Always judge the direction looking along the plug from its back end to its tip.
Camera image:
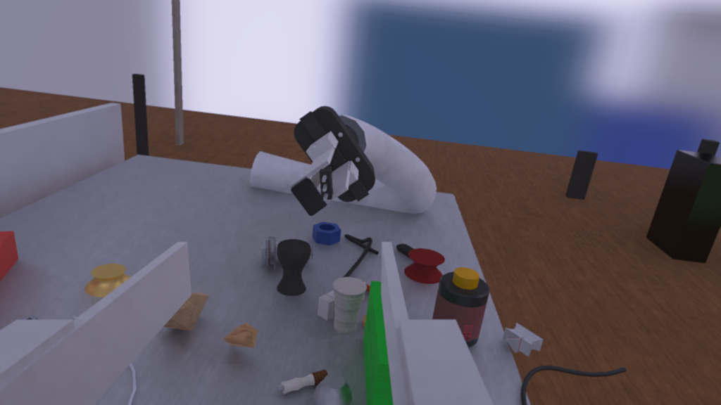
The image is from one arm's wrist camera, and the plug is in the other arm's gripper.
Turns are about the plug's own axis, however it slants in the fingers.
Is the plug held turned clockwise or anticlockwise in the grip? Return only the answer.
anticlockwise
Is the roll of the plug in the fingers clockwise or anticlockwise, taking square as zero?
anticlockwise
